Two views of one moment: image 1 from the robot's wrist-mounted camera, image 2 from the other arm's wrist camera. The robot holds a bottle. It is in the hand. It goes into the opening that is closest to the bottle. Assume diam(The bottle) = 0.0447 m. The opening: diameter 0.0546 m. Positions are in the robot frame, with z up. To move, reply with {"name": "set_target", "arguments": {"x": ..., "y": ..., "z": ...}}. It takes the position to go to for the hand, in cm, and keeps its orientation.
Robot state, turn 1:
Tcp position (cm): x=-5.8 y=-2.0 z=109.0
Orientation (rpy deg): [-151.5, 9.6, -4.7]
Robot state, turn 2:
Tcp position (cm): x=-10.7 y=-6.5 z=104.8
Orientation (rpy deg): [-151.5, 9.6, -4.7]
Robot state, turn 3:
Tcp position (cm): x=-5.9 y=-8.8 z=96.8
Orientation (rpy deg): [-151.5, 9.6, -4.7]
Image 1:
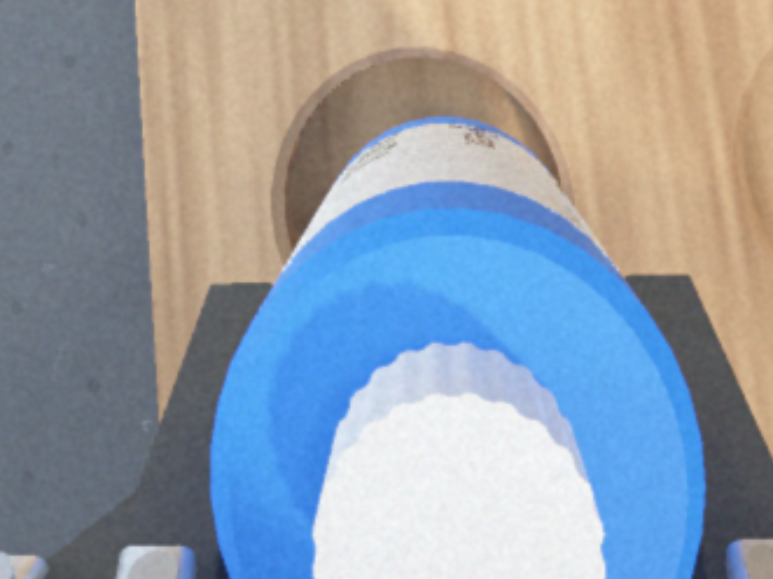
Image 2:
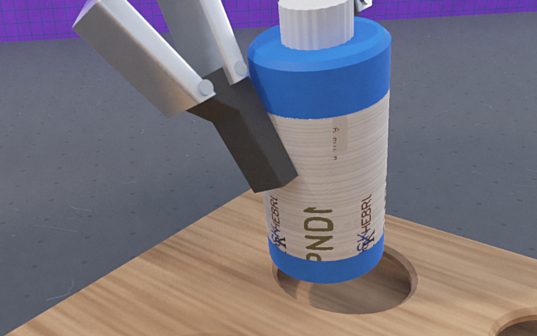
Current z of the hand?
96.8 cm
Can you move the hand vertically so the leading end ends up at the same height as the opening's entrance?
{"name": "set_target", "arguments": {"x": -5.9, "y": -8.8, "z": 95.7}}
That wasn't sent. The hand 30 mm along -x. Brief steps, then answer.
Now at x=-5.9 y=-8.8 z=96.8
Move by x=-3.0 y=0.0 z=0.0
x: -5.9 - 3.0 = -8.9
y: -8.8 + 0.0 = -8.8
z: 96.8 + 0.0 = 96.8
So: {"name": "set_target", "arguments": {"x": -8.9, "y": -8.8, "z": 96.8}}
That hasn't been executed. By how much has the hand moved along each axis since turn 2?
x=4.8 y=-2.3 z=-8.0
